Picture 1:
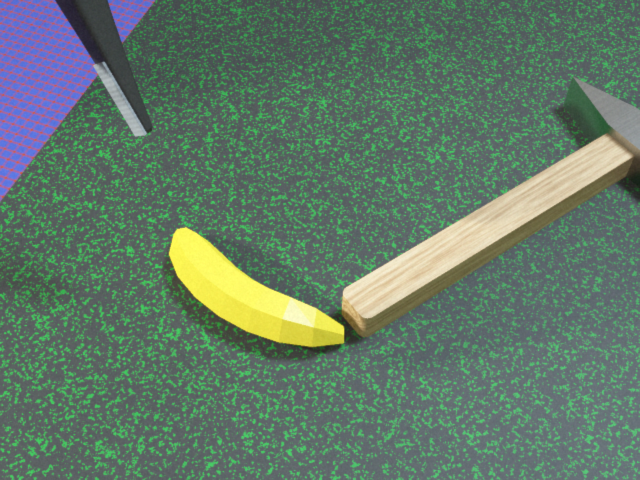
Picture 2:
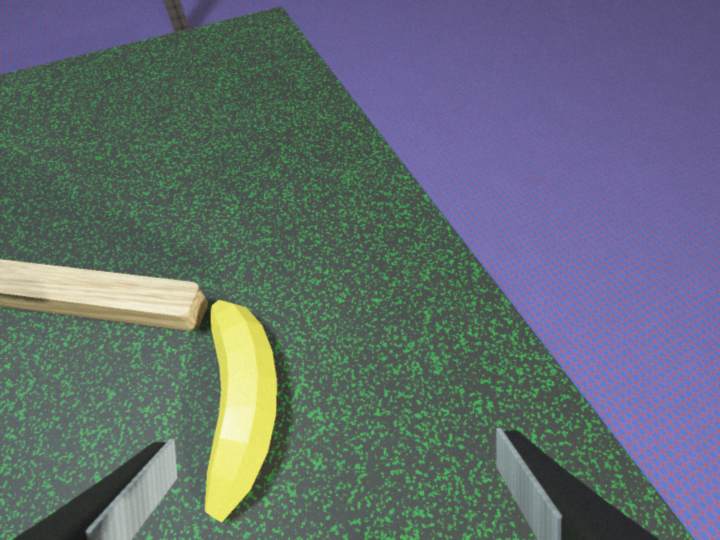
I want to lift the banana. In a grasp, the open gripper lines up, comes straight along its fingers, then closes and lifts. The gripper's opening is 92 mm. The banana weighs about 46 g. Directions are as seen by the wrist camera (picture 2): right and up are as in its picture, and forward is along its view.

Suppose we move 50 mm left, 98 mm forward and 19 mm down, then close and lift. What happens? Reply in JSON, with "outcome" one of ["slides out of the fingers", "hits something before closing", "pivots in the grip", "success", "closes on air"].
{"outcome": "success"}

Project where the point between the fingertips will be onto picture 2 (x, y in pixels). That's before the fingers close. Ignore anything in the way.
[247, 410]

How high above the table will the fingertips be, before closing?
11 mm
